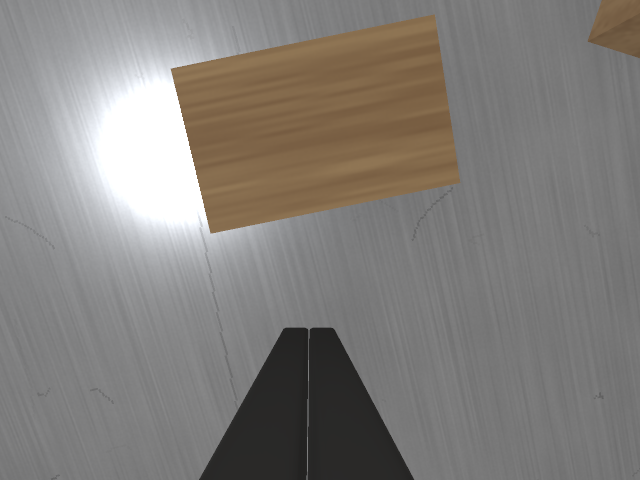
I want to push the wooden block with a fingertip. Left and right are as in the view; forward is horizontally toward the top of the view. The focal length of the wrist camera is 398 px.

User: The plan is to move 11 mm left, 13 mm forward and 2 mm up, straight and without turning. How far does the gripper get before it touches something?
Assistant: All the way

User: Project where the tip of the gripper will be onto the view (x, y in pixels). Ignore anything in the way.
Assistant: (267, 300)

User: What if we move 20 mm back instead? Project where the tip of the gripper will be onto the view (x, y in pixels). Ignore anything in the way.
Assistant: (309, 415)
